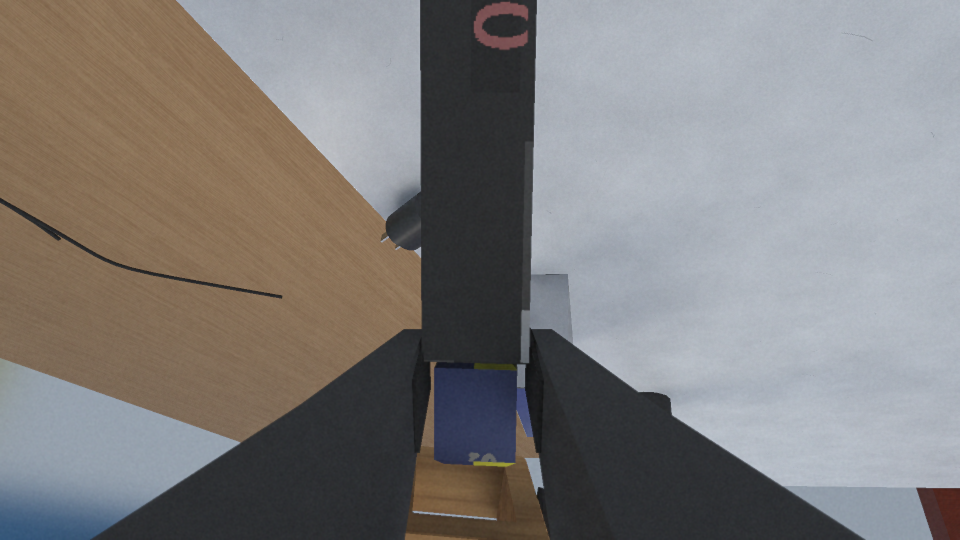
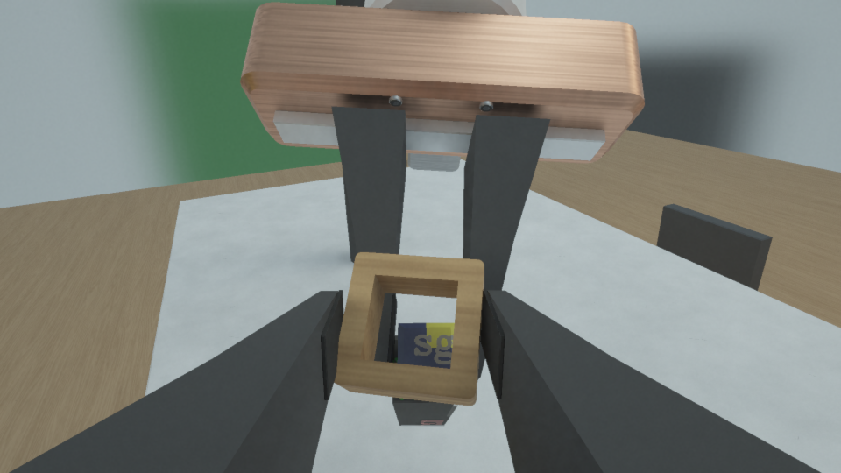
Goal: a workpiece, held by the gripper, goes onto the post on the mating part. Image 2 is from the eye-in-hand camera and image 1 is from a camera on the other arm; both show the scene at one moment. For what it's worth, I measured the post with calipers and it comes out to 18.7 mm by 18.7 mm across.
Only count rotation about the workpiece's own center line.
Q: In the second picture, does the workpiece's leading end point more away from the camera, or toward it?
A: Away
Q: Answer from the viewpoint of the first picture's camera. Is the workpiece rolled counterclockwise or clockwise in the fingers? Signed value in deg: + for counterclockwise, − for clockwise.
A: 7.6
